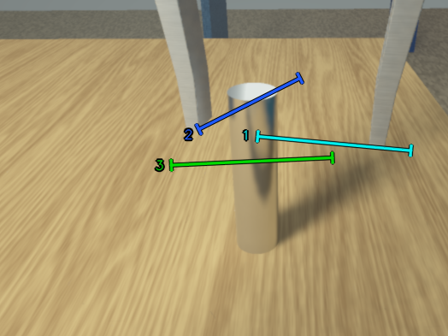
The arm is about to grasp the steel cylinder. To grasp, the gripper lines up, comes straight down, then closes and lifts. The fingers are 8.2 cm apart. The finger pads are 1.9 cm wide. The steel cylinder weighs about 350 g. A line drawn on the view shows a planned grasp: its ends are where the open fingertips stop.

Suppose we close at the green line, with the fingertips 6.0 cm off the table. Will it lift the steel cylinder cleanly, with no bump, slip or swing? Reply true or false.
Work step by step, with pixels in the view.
Open fingertips: (171, 165) and (332, 157)
Way in: clear.
The fingers overlap it by 3.3 cm from their tips.
Width at the pads: 2.4 cm
Once gripped, the pads press on it about 10° from head-on.
Weight: about 350 g
Center of mass: (255, 173), 0.8 cm horizontally from the middle of where it's gripped
The pads can hold that.
Answer: true
